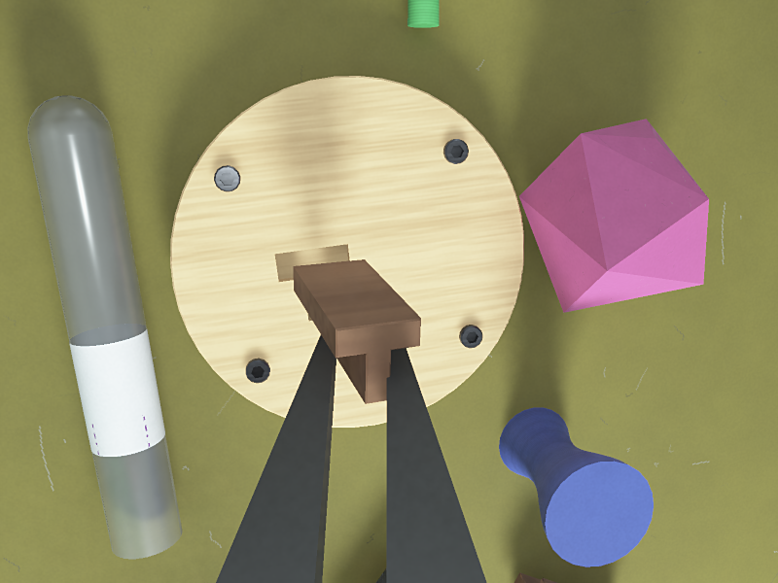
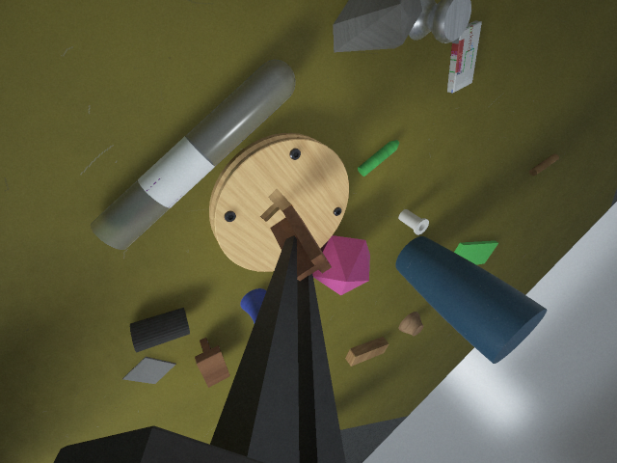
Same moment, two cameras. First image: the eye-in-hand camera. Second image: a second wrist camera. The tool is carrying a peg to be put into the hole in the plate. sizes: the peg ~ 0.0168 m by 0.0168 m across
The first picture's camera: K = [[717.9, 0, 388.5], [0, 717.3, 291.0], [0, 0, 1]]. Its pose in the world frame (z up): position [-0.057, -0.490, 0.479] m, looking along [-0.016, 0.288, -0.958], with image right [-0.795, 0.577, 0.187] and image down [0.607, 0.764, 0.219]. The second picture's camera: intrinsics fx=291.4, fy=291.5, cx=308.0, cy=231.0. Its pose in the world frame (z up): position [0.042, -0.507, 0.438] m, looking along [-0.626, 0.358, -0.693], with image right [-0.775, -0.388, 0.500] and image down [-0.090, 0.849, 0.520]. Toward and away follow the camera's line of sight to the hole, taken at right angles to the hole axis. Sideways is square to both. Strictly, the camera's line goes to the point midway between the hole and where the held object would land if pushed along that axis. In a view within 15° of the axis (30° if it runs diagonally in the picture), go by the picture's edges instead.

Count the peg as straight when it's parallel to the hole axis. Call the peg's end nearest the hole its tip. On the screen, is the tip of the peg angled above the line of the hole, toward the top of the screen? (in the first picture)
Yes
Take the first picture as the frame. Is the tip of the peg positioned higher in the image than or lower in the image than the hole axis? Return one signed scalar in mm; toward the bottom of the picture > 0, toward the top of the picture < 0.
0.4
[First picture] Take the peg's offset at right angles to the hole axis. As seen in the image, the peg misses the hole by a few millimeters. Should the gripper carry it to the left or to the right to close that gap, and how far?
To the left, 2.0 mm
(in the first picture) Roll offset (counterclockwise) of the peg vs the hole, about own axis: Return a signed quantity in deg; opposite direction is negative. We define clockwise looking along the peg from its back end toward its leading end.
-5
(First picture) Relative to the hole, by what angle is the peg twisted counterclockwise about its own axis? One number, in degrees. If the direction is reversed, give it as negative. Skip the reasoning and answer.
-5
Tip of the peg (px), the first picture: (329,296)
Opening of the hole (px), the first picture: (316,284)
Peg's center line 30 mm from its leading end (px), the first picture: (370,352)
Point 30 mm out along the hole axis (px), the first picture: (329,314)
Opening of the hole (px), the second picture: (274,208)
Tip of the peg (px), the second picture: (284,221)
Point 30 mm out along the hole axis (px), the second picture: (299,236)
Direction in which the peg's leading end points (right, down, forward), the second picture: [-0.43, -0.70, 0.57]
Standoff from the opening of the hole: 11.8 mm
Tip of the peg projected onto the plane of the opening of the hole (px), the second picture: (275,211)
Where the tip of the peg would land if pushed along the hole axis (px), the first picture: (324,285)
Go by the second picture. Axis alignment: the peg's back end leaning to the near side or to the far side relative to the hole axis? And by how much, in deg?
Far side, 9°
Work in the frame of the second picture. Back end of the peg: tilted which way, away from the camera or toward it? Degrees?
Away from the camera, 9°
